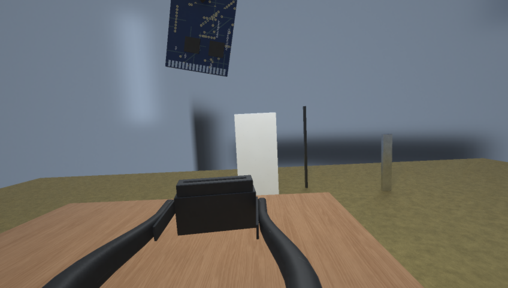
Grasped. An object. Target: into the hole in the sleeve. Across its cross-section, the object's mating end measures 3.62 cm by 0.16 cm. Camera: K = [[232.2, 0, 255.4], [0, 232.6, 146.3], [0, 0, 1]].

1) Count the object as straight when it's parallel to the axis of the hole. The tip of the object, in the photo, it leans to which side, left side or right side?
left

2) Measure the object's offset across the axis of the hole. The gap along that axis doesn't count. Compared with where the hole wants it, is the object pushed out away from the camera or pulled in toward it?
Pushed out

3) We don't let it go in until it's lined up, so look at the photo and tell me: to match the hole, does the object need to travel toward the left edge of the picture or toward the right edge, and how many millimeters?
Toward the right edge, 7 mm
